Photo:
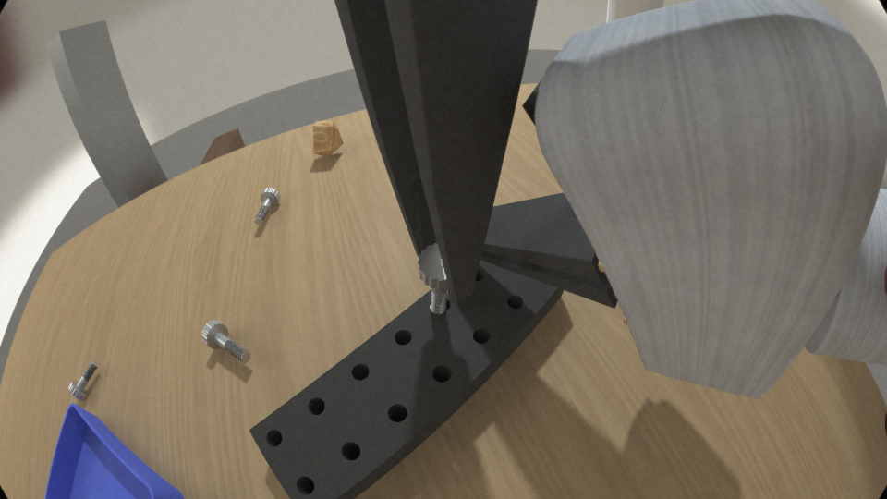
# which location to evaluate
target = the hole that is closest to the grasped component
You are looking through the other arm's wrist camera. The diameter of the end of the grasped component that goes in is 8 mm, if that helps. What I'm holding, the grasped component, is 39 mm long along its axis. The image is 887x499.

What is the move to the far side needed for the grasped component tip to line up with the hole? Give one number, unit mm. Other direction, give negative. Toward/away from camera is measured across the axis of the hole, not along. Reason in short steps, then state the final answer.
Tip at (438, 307), hole at (442, 304)
Gap along the axis ≈ 1.8 mm
Pushed straight in, it lands at (438, 309)
Its miss has a component of 5.0 px to the near side
Scale that way ≈ 1.64 px/mm
Offset = 5.0 / 1.64 = 3.0 mm
Answer: 3.0
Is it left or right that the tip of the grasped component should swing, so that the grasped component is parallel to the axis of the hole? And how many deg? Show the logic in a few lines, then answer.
Tip at (438, 307)
30 mm back along its center line: (440, 273)
If it were straight, that would be at (434, 269)
The difference has a component of 6.1 px right
At about 2.36 px/mm, that's 6.1 / 2.36 = 2.6 mm
Its back end leans asin(2.6 / 30) = 5° that way, so its tip points left
Answer: 5° right
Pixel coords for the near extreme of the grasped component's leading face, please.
(438, 314)
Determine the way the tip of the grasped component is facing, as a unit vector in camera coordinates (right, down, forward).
[-0.05, 0.64, 0.77]
